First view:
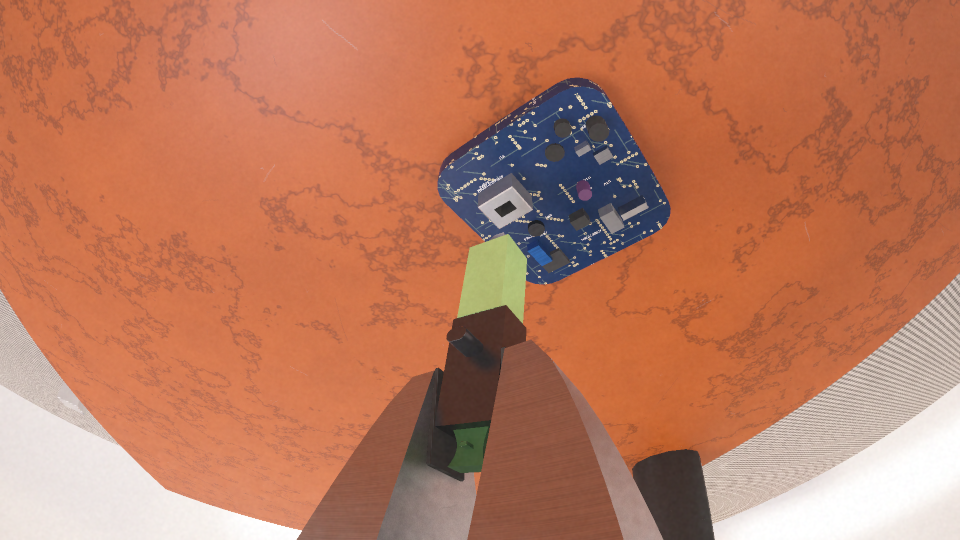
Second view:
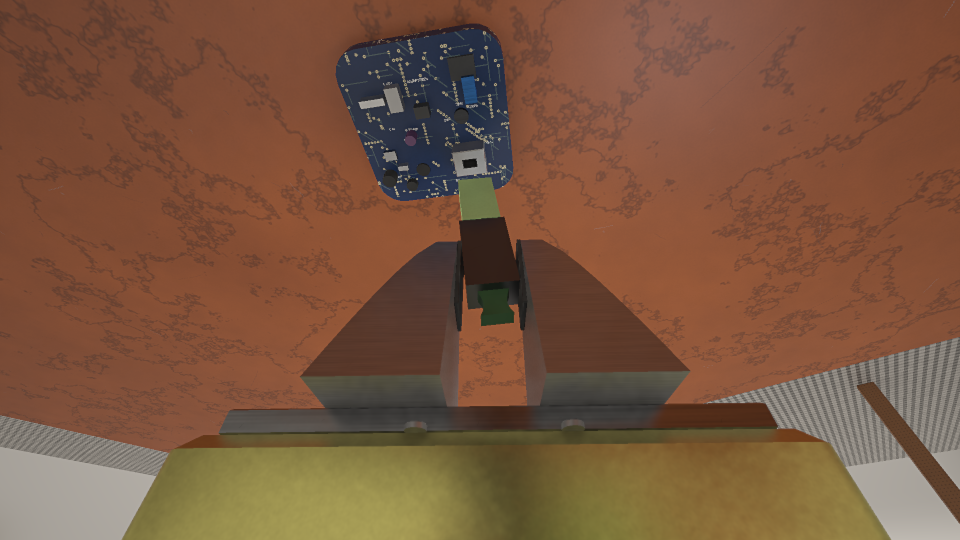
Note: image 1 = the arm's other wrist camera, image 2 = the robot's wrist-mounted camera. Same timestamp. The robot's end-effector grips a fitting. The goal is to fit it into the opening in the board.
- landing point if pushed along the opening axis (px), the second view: [473, 164]
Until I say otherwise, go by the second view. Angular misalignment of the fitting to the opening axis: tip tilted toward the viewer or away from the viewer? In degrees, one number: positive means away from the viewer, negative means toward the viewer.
1
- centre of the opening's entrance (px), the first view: [505, 209]
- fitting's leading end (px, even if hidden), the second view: [473, 181]
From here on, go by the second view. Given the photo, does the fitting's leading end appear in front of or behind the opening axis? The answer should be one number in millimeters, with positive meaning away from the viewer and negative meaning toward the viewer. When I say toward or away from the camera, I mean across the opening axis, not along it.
0.5
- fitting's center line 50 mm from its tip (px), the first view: [484, 368]
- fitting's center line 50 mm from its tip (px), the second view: [486, 257]
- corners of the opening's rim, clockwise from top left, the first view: [493, 209], [509, 200], [517, 208], [501, 217]
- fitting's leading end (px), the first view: [500, 236]
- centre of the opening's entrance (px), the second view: [469, 163]
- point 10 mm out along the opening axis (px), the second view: [469, 174]
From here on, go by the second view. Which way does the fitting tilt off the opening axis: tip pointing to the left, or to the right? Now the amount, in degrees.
left, 6°
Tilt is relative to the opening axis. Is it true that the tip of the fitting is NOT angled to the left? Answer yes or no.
no
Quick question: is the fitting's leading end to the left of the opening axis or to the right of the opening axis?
right
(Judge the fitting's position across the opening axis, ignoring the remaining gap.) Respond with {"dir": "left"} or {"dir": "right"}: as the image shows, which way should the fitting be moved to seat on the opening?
{"dir": "left"}
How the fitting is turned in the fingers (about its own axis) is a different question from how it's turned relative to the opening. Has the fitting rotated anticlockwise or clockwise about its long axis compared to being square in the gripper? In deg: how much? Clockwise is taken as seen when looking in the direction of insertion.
0°
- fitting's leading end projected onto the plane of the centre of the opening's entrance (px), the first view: [500, 209]
